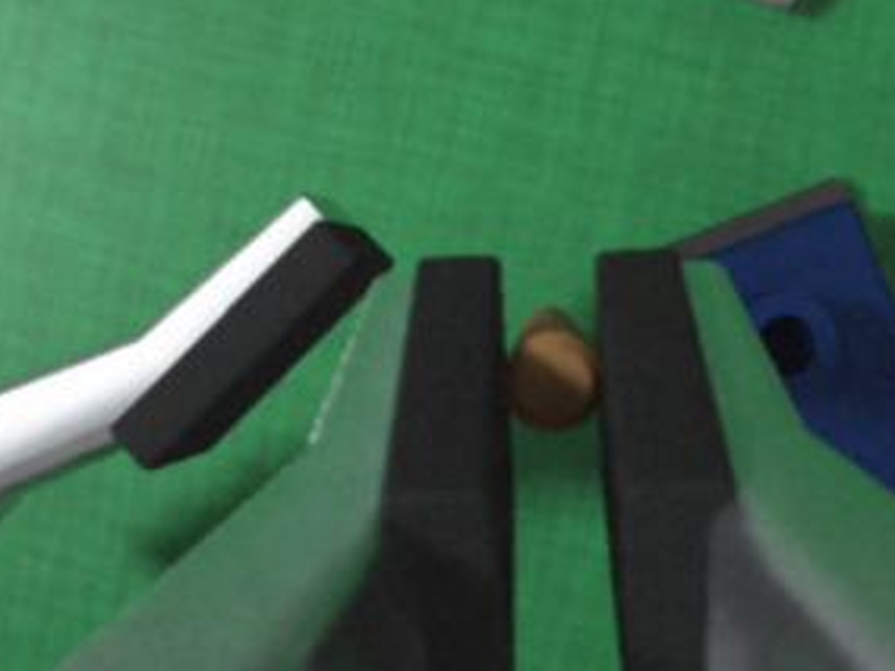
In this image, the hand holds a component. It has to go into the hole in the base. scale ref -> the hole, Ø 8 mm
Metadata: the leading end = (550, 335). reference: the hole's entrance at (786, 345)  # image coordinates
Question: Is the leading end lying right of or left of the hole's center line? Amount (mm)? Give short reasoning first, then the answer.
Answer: Leading end at (550, 335), hole at (786, 345)
Gap along the axis ≈ 2.1 mm
Pushed straight in, it lands at (550, 335)
Its miss has a component of 236.5 px left
Scale that way ≈ 7.94 px/mm
Offset = 236.5 / 7.94 = 29.8 mm
Answer: Left, 29.8 mm
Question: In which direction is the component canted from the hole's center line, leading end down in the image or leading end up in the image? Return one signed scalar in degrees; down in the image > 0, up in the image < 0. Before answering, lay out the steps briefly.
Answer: Leading end at (550, 335)
50 mm back along its center line: (551, 360)
If it were straight, that would be at (552, 363)
The difference has a component of 2.9 px up in the image
At about 11.12 px/mm, that's 2.9 / 11.12 = 0.3 mm
Its back end leans asin(0.3 / 50) = 0° that way
Answer: 0
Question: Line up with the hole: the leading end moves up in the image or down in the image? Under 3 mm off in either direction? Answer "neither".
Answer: neither
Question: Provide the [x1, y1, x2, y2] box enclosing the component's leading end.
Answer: [528, 314, 571, 356]
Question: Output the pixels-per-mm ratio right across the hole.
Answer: 7.8
